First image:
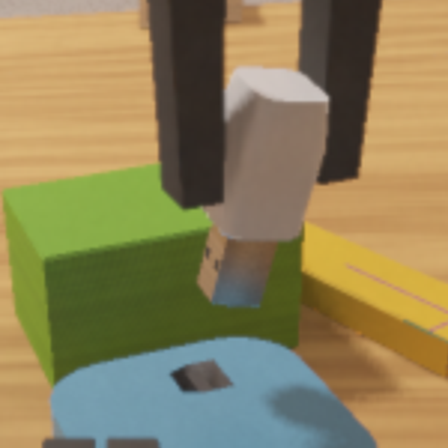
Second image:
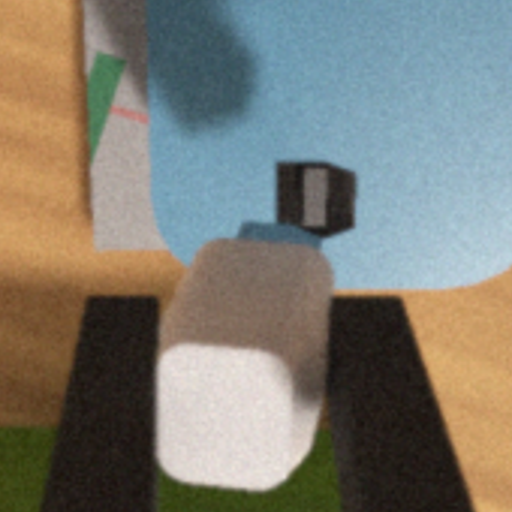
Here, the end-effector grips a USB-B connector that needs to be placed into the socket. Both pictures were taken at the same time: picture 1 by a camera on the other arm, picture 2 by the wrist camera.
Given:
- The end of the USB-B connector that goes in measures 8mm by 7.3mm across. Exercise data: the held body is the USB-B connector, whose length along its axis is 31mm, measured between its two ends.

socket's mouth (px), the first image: (199, 377)
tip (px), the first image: (226, 293)
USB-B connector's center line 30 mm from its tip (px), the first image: (279, 92)
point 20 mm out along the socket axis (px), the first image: (199, 258)
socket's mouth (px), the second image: (315, 201)
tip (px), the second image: (281, 263)
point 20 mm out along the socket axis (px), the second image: (331, 299)
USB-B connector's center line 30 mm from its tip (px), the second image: (226, 411)
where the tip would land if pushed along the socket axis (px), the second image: (274, 198)
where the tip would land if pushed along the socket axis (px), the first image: (225, 373)
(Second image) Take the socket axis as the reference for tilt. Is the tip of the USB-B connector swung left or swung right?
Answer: It's swung right.
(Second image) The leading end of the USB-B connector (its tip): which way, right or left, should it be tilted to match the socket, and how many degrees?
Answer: Left, 10°
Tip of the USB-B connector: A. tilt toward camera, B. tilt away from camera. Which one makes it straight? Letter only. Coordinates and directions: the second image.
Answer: A
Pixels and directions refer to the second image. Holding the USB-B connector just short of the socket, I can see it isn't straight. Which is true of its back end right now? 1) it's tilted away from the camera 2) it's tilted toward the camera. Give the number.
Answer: 2
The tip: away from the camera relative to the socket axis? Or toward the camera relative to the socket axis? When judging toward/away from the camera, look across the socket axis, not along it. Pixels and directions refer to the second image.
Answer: toward
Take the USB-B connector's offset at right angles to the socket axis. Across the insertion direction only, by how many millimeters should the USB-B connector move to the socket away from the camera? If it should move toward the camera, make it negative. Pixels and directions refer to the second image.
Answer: +1.0 mm
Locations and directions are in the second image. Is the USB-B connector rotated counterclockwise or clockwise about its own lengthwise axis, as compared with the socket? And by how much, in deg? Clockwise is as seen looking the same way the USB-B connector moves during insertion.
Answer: clockwise, 1°
